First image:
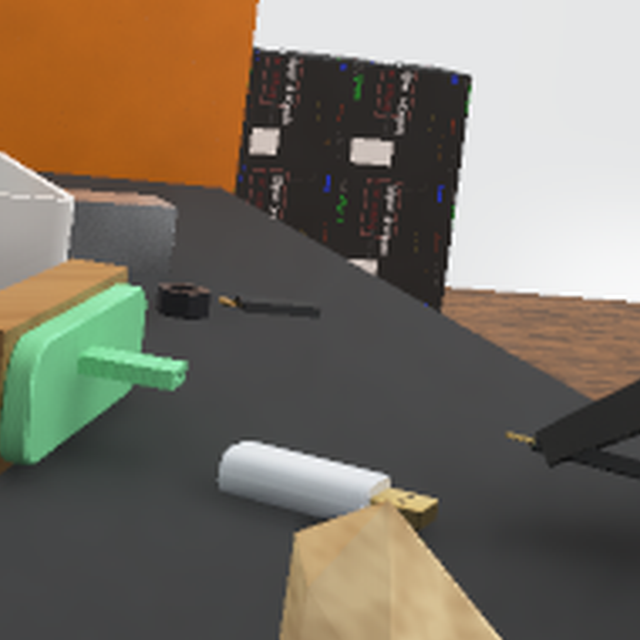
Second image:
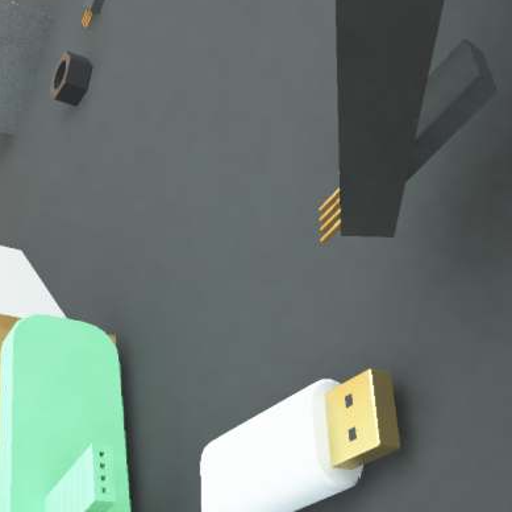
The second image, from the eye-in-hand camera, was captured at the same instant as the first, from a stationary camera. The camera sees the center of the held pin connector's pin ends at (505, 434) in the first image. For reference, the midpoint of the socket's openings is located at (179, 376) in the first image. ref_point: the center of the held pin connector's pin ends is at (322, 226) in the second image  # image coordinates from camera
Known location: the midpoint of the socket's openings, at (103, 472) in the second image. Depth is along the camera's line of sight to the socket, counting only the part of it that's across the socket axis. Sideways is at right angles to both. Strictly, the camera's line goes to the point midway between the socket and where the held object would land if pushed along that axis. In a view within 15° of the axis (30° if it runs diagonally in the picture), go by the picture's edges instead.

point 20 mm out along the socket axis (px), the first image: (262, 391)
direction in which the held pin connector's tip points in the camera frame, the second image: [-0.61, 0.65, 0.45]

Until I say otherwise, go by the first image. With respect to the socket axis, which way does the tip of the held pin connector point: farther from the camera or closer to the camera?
closer

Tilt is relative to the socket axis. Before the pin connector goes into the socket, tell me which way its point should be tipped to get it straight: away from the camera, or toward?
Away
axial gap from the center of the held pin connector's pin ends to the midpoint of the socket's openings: 76.3 mm

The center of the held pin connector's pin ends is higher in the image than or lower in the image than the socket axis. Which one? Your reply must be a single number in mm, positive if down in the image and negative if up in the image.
-0.1
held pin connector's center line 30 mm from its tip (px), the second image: (460, 84)
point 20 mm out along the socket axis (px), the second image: (150, 419)
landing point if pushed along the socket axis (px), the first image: (179, 376)

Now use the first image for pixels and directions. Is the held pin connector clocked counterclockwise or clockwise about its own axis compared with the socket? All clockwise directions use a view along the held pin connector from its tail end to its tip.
clockwise

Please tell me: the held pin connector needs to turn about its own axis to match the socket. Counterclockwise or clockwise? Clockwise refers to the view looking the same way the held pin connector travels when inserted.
counterclockwise
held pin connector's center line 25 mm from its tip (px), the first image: (615, 463)

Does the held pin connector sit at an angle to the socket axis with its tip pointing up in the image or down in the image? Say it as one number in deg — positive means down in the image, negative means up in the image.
-5

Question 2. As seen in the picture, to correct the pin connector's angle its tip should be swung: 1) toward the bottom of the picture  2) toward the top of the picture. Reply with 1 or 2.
1
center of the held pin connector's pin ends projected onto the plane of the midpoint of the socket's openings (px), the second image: (103, 472)
